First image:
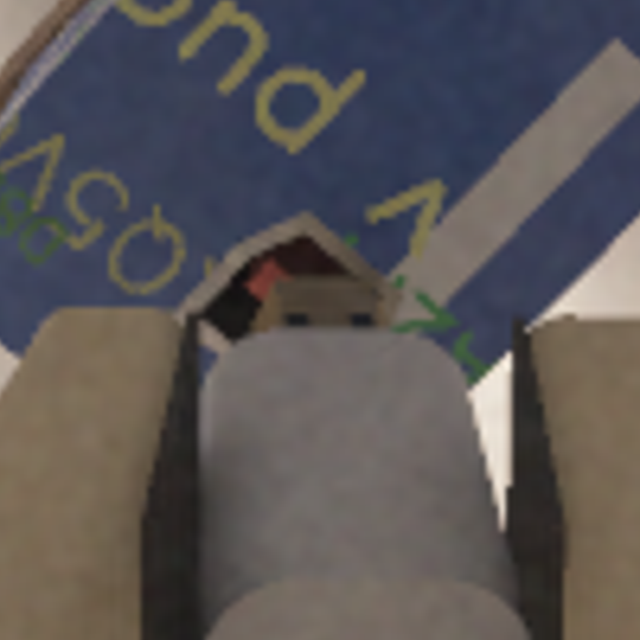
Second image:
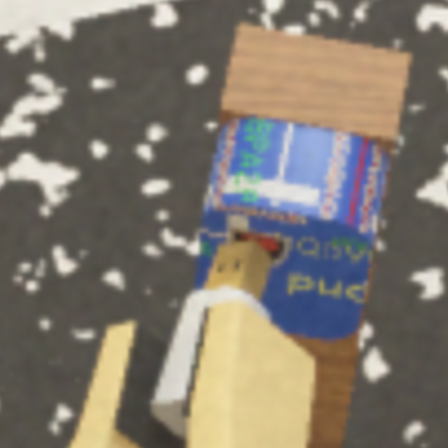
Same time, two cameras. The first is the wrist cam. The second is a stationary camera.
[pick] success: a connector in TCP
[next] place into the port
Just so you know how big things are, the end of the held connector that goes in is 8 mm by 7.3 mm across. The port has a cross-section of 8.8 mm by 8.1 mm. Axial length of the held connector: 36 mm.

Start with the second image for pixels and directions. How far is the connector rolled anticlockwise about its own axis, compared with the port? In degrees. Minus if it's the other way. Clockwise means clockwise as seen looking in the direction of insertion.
+38
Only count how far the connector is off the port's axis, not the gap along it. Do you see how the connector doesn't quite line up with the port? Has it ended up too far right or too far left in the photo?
It's ended up too far left.
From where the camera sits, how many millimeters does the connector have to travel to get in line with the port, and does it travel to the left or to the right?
1.6 mm, to the right
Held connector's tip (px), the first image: (320, 336)
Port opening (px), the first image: (298, 313)
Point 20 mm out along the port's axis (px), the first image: (273, 478)
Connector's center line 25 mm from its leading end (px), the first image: (348, 576)
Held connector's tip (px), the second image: (248, 252)
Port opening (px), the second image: (258, 247)
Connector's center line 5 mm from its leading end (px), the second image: (241, 275)
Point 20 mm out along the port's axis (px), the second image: (239, 340)
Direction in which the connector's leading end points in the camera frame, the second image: [0.28, -0.79, 0.55]
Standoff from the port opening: 1.3 mm
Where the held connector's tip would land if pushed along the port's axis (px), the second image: (250, 246)
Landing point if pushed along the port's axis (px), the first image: (321, 327)
